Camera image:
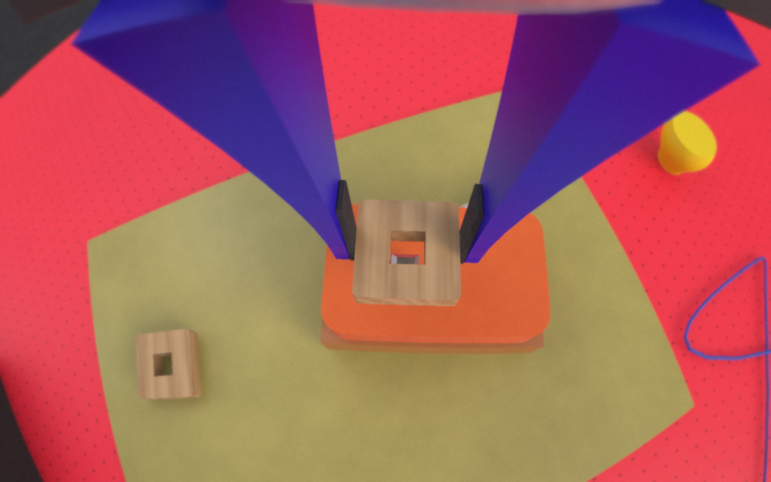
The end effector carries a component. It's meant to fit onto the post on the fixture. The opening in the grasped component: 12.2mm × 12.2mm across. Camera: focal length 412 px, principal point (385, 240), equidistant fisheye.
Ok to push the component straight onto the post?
Yes. It's lined up and straight, so slide it straight on.

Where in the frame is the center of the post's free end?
(405, 266)

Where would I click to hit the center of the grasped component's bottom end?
(407, 257)

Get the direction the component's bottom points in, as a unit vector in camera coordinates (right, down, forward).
[0.02, 0.38, 0.92]

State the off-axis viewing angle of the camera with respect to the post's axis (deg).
19°

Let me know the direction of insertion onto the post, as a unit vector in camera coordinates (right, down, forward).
[0.03, 0.38, 0.92]

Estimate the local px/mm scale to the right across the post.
2.6

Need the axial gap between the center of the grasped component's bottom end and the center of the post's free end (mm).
9.9 mm

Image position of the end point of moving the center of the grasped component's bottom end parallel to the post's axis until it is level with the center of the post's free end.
(406, 265)
